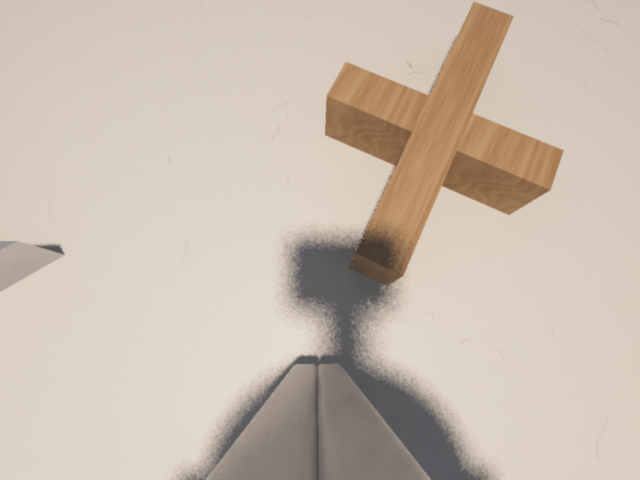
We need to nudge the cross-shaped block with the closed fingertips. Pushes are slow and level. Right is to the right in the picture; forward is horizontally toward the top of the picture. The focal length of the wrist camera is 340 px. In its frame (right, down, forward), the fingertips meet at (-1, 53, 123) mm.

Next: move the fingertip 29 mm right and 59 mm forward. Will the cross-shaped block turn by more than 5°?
No.

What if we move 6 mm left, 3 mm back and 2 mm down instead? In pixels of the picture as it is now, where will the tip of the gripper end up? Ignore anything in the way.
(302, 392)

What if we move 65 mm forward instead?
(317, 216)
